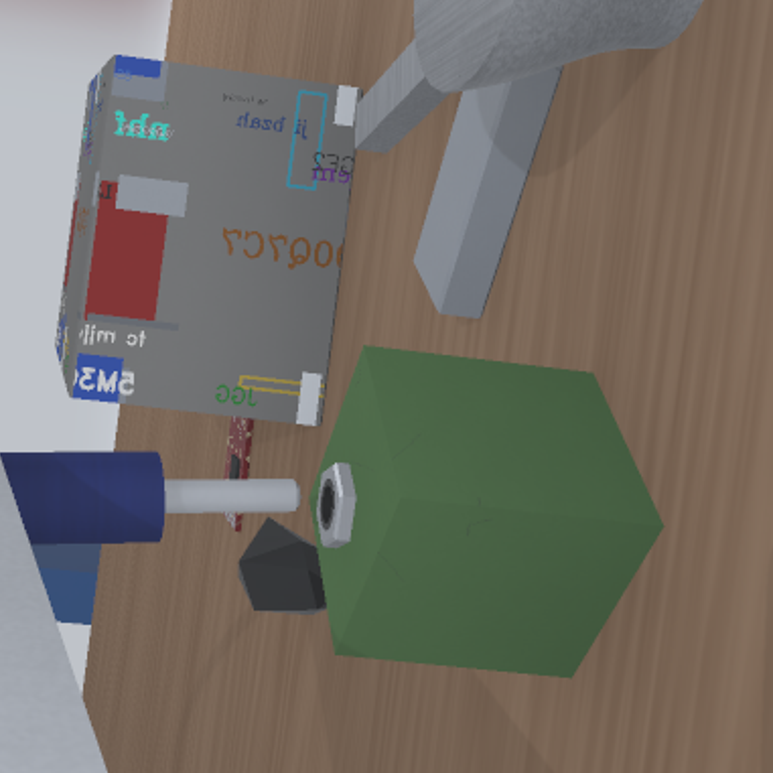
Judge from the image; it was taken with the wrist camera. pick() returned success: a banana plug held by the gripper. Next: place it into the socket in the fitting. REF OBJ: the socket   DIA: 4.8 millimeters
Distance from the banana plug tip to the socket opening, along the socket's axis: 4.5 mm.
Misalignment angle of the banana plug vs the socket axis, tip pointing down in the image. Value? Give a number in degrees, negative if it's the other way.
-6

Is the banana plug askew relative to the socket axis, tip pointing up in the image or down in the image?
up

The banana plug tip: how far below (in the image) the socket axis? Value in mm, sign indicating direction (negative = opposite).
-0.7

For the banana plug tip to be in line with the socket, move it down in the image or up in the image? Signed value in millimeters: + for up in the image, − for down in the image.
-0.7
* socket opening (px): (327,504)
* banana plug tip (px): (297,495)
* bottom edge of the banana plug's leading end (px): (298,506)
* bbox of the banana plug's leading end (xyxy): [294, 483, 300, 506]
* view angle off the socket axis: 74 deg
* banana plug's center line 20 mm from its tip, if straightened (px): (141,478)
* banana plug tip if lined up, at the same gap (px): (293,500)
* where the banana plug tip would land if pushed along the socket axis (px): (332,499)
